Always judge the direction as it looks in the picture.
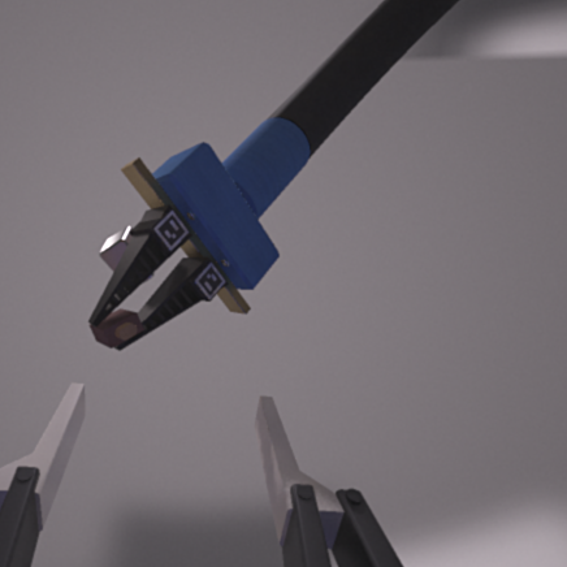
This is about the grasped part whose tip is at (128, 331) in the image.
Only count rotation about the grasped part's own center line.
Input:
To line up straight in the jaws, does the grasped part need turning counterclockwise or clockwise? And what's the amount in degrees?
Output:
counterclockwise, 19.3°
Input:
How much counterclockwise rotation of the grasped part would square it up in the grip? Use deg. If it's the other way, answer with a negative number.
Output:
19.3
